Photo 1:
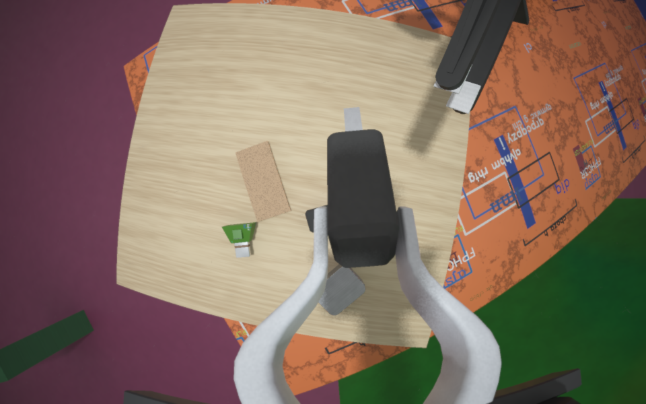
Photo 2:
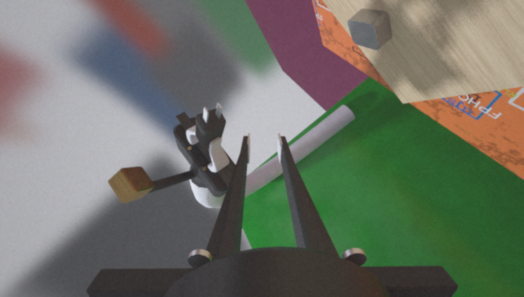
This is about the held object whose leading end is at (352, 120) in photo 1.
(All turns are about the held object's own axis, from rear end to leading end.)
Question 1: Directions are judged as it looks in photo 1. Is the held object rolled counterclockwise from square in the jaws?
Yes
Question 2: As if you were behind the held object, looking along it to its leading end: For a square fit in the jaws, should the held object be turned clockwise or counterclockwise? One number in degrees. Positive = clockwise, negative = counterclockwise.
8
